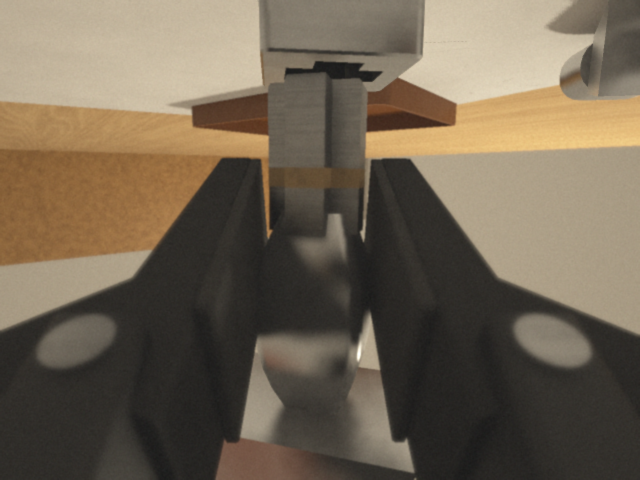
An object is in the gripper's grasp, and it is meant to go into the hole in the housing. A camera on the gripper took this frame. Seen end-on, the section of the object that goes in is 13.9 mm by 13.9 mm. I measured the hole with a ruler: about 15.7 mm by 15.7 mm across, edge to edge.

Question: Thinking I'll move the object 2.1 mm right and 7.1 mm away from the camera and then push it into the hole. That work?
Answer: Not yet. Twist the object 22 degrees clockwise, as seen from its rear end. Then make that move, and guide it straight in.

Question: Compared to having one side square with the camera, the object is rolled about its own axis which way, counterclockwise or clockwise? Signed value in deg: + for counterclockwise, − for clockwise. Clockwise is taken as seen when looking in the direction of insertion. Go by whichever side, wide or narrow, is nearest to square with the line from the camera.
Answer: 15

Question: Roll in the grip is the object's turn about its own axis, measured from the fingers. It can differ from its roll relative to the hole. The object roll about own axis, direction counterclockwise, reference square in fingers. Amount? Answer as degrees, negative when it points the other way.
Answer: 16

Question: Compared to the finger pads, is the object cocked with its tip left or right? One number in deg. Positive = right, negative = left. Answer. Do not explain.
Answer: 1
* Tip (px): (318,85)
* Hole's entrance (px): (332,75)
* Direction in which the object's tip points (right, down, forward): [0.01, -0.99, -0.17]
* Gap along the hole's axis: 3.1 mm
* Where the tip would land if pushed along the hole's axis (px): (318,63)
